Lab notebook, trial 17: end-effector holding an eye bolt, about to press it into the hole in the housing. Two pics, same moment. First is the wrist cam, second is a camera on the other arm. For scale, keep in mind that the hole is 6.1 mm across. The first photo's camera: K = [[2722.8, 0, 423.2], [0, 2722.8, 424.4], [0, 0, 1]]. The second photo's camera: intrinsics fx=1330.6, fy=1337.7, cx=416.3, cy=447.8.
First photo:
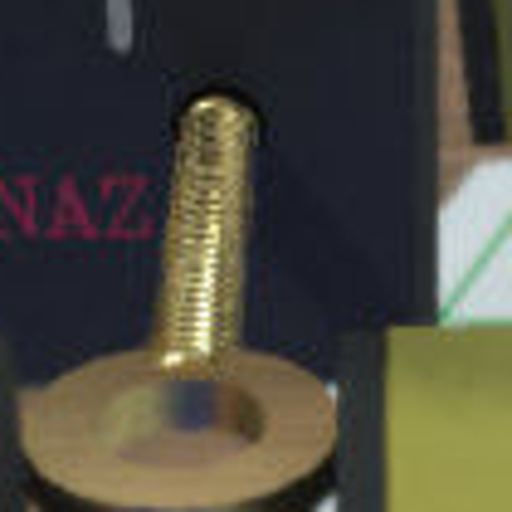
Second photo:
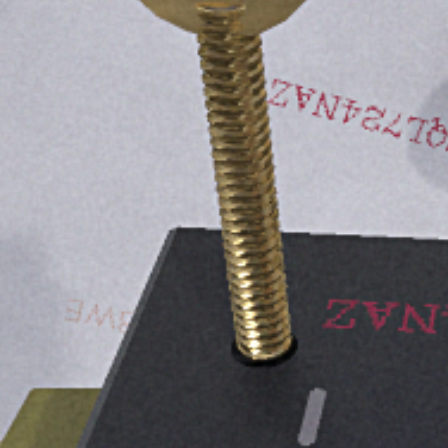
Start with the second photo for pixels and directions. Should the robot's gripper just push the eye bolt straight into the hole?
Yes. It's lined up and straight, so push it straight in.
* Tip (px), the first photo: [219, 132]
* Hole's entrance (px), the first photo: [219, 129]
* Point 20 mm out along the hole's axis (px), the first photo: [202, 279]
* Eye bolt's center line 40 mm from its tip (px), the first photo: [179, 471]
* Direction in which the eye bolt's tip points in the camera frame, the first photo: [-0.01, -0.52, 0.86]
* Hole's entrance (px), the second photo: [264, 346]
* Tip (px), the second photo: [264, 344]
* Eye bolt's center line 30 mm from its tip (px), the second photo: [227, 25]
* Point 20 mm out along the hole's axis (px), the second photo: [241, 148]
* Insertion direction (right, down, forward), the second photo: [0.02, 0.73, 0.68]
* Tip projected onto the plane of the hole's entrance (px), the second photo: [264, 345]
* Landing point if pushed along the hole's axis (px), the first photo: [219, 131]
